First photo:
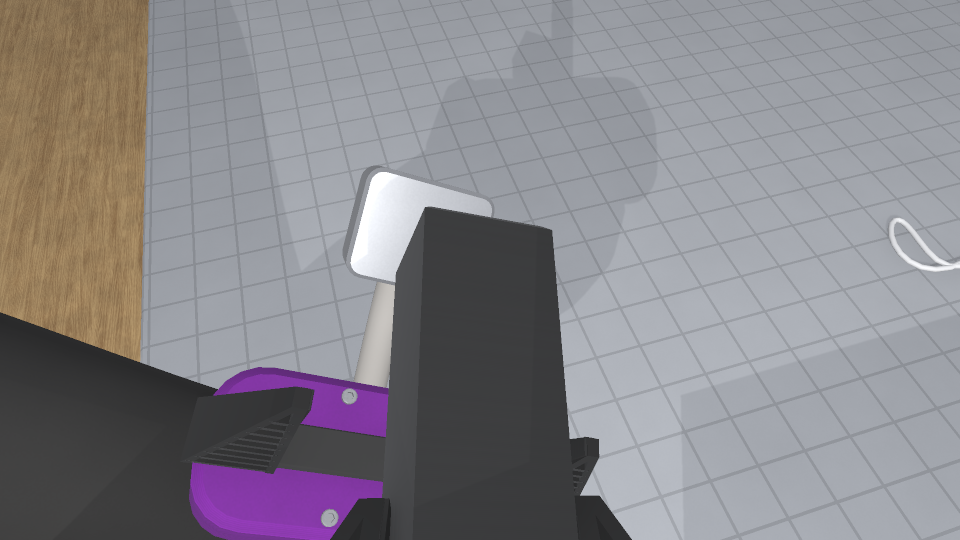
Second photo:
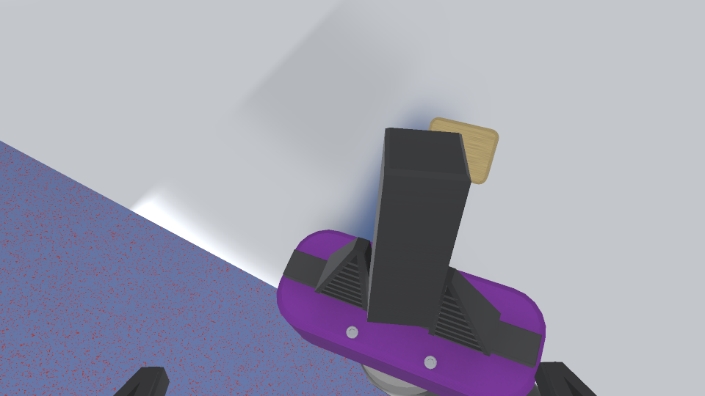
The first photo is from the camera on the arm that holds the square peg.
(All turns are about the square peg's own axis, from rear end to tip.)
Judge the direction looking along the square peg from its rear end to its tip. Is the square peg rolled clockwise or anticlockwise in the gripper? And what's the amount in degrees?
Clockwise, 18.5 degrees
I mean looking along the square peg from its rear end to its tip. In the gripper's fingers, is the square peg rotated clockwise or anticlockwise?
Clockwise
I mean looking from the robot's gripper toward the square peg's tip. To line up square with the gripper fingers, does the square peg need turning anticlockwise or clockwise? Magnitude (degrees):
Anticlockwise, 18.5 degrees
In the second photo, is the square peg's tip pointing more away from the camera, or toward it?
Toward
